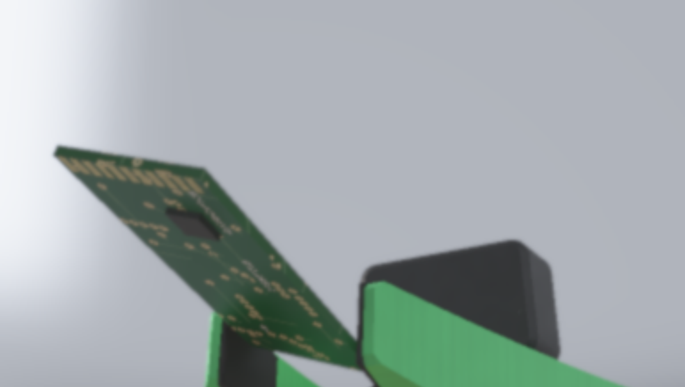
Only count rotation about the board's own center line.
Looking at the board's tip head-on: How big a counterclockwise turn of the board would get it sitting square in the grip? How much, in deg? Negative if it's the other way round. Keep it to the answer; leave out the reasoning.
21
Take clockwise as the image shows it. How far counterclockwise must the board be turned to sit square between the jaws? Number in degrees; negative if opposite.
21
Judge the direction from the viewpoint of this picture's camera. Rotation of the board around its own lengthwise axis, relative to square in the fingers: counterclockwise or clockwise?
Clockwise
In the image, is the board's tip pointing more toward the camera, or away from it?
Toward
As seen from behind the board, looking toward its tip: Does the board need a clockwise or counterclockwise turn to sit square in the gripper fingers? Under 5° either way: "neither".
Clockwise
